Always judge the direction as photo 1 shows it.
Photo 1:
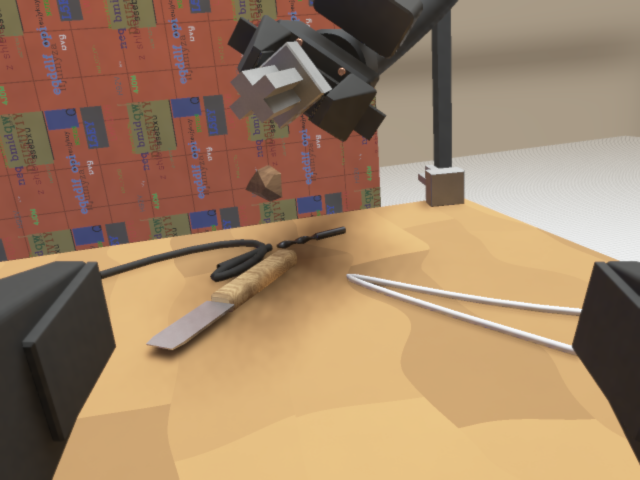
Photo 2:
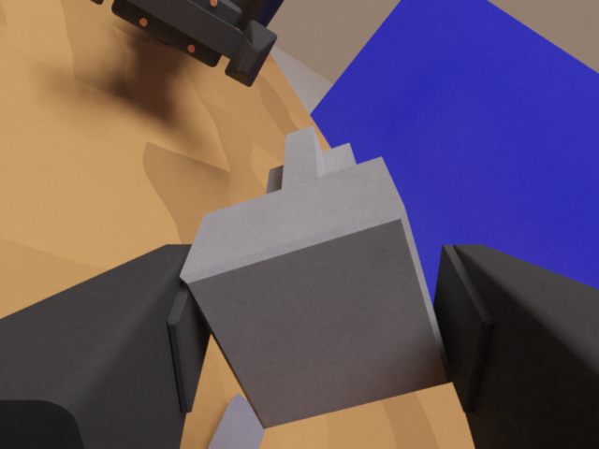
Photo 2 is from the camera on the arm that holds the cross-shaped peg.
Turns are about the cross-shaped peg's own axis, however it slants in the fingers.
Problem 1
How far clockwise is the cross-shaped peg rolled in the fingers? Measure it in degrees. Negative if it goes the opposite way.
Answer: 19
